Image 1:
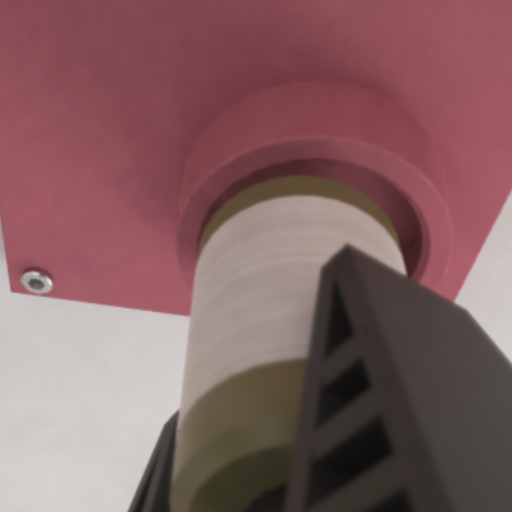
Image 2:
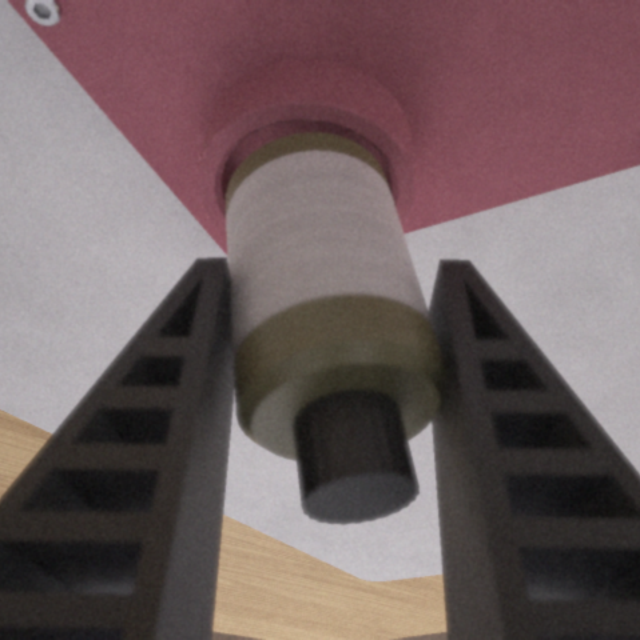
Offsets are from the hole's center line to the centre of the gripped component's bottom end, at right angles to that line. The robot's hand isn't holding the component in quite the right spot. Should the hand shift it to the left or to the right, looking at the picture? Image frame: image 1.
It should shift it to the right.

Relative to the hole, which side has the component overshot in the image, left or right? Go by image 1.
Left

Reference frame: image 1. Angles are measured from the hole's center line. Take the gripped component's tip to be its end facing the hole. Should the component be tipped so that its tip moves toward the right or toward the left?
Its tip should move toward the right.

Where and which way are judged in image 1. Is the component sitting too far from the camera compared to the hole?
No

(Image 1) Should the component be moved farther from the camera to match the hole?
Yes

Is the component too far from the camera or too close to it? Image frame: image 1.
Too close to the camera, by 1.7 mm.

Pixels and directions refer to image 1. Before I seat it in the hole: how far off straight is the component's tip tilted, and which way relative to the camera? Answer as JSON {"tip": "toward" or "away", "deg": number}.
{"tip": "away", "deg": 9}

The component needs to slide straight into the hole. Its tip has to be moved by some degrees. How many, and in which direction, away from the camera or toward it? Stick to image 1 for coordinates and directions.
9 degrees, toward the camera.
